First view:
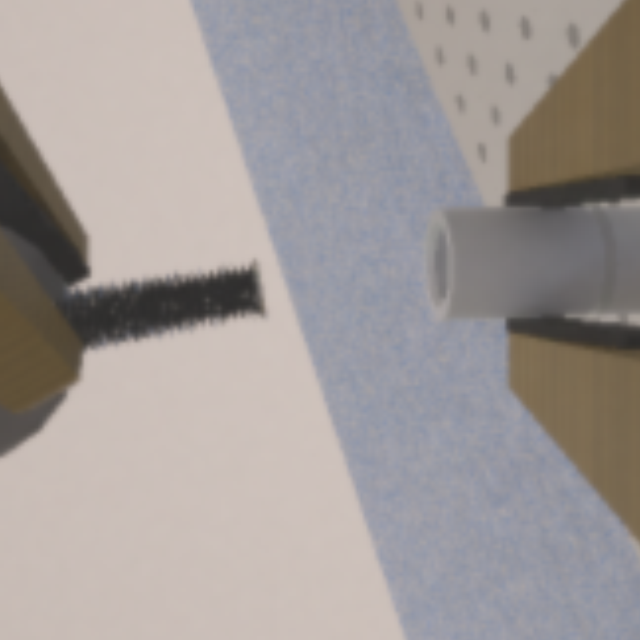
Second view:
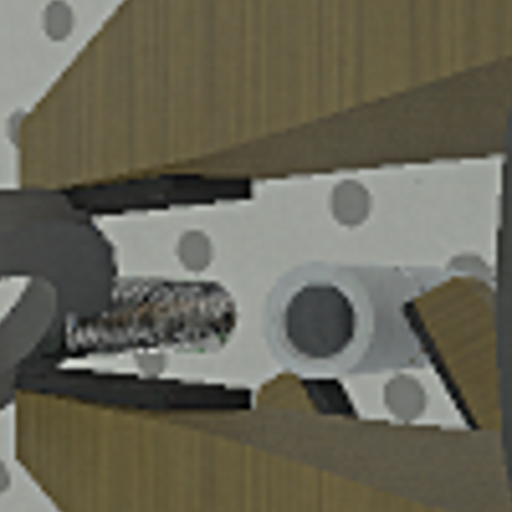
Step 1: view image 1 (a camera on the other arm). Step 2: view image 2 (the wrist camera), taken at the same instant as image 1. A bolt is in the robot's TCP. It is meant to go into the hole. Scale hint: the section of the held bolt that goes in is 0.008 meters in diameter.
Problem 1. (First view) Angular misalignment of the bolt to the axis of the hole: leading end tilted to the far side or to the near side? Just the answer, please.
Near side

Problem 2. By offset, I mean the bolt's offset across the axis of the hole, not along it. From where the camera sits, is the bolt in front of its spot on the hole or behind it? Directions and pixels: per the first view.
behind

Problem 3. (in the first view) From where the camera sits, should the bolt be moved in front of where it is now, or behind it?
in front

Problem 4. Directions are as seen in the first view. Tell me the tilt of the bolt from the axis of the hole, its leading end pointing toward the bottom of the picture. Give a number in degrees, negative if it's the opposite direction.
-8

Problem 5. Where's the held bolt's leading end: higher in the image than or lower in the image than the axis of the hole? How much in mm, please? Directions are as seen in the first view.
Lower, 2.4 mm
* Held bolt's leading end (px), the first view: [262, 288]
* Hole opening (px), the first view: [437, 264]
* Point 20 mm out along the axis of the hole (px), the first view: [277, 268]
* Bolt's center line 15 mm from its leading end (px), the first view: [136, 310]
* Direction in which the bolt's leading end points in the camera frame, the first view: [0.96, -0.17, 0.21]
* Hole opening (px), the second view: [316, 320]
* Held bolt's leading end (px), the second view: [209, 315]
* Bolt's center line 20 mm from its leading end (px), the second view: [88, 317]
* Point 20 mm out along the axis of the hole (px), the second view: [243, 323]
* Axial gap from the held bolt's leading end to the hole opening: 21.7 mm
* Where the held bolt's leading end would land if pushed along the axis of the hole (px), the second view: [291, 313]
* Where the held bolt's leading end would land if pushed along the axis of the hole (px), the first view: [433, 284]

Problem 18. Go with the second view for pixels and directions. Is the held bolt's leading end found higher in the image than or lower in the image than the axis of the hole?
Higher

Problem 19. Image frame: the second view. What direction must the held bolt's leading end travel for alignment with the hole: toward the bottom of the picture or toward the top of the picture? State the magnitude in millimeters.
Down, 1.0 mm
